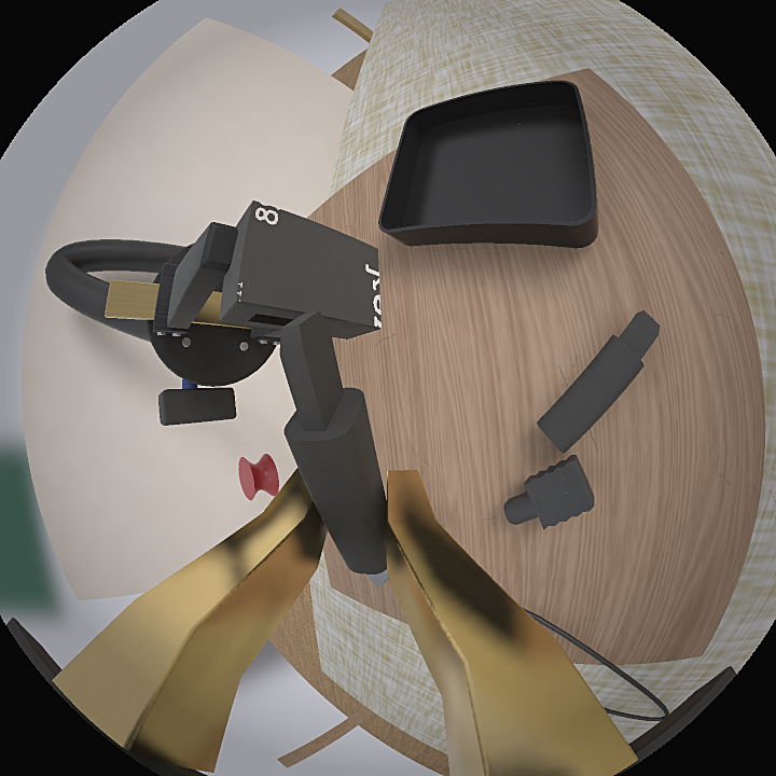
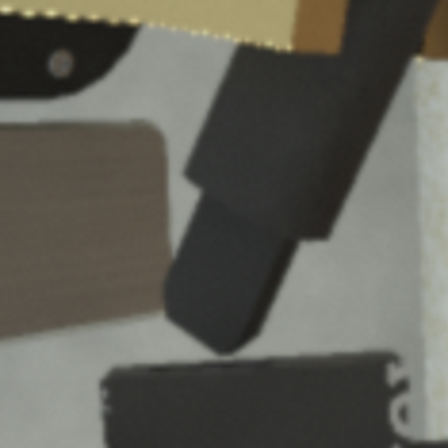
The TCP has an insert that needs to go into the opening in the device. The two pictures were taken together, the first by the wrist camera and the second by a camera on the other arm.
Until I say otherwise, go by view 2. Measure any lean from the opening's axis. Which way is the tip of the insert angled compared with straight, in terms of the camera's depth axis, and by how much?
Away from the camera, 18.7°
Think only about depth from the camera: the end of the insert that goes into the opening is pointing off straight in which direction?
Away from the camera
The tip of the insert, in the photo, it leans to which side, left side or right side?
left
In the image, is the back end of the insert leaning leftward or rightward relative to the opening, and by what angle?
Rightward, 24.6°
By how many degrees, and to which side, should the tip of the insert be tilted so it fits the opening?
24.6° to the right
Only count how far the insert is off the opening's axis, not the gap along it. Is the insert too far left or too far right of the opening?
left
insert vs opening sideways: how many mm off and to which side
1.3 mm, left
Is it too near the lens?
No
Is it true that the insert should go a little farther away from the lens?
No
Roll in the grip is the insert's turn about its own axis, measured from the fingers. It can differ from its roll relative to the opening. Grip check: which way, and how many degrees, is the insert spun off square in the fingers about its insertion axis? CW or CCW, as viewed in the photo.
CCW 6.4°
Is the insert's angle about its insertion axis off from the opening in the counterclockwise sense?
No.
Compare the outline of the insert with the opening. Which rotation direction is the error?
Clockwise
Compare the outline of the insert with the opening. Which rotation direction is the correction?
Counterclockwise
